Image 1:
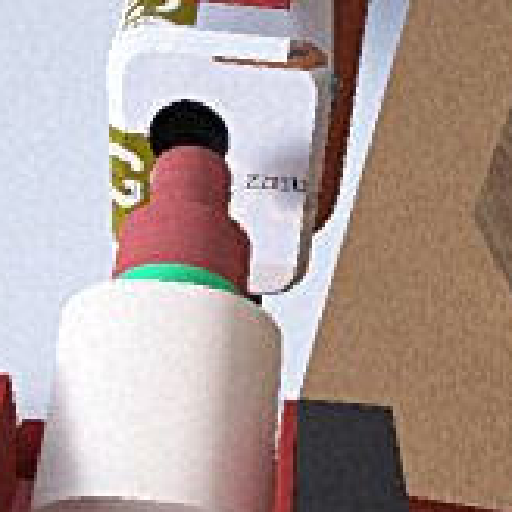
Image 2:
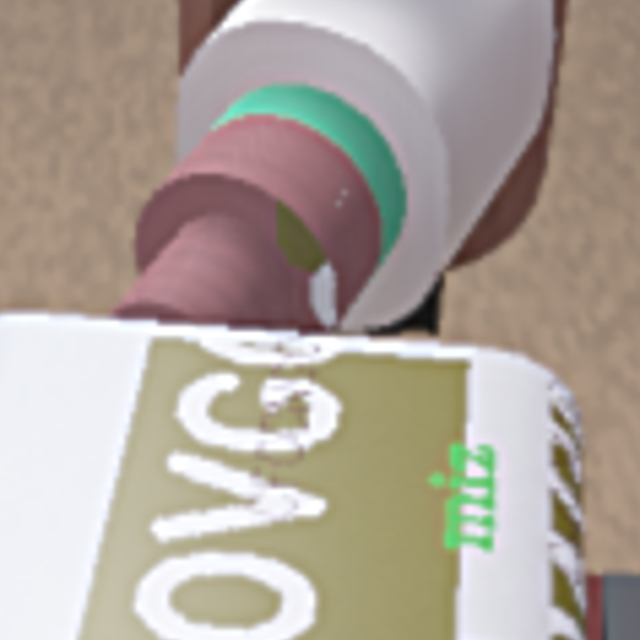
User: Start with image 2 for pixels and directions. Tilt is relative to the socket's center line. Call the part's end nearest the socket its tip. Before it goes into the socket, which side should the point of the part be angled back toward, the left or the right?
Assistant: It should be angled back toward the right.
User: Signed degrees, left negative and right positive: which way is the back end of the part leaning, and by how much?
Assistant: +18°
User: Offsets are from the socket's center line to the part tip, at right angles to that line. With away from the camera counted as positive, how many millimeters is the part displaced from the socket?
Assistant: 1.9 mm
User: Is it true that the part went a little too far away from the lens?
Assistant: Yes
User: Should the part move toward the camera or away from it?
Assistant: toward
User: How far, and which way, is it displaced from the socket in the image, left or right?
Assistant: 1.3 mm left
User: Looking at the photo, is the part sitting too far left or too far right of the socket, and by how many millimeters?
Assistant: Too far left, 1.3 mm
